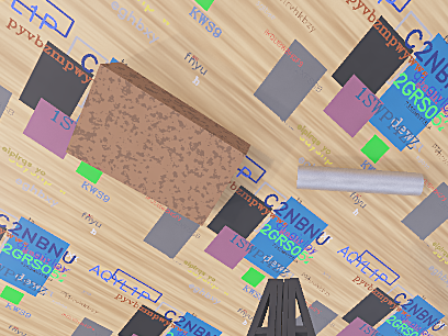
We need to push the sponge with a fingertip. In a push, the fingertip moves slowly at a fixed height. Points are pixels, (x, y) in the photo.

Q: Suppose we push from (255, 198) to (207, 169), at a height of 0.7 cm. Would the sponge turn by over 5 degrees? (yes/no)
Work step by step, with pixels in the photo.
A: In the photo, it goes mostly left.
The center of mass is at (163, 148). Projected to the push's height, it's at (167, 145).
The push's line passes through the center of mass.
Pushing left, through the center of mass, slides it with almost no turn.
Answer: no
